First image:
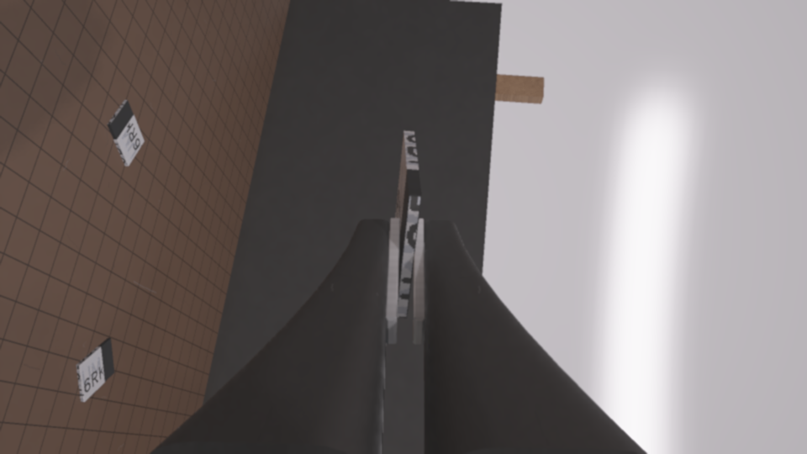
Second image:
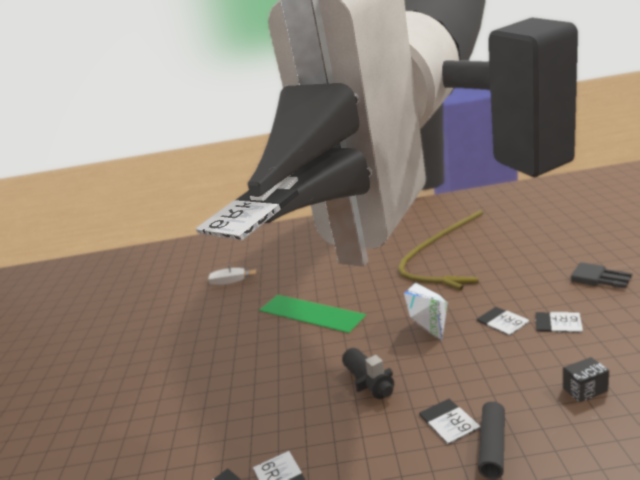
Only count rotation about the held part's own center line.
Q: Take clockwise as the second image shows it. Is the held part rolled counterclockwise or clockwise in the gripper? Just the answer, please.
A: counterclockwise
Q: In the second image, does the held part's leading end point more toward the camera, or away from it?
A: toward
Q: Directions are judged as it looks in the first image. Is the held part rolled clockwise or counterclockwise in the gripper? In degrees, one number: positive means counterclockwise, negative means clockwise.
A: -5
